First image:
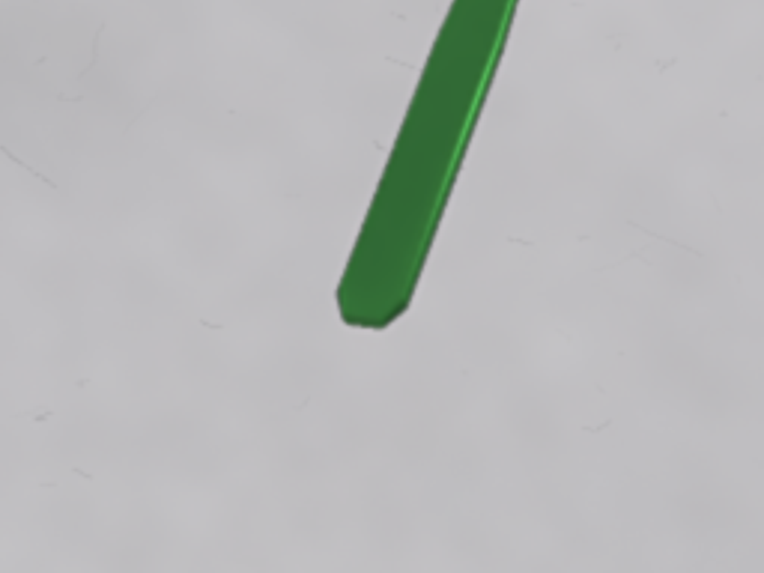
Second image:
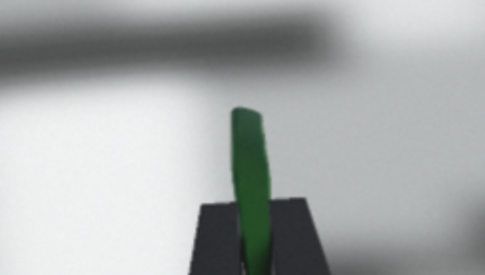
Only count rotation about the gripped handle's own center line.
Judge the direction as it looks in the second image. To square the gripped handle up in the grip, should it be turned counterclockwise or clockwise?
Counterclockwise
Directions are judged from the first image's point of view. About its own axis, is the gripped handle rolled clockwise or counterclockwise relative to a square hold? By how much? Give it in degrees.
Counterclockwise, 19°
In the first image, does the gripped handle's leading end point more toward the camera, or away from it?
Toward
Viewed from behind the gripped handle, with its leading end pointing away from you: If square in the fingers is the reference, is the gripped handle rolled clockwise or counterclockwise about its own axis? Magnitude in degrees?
Clockwise, 19°
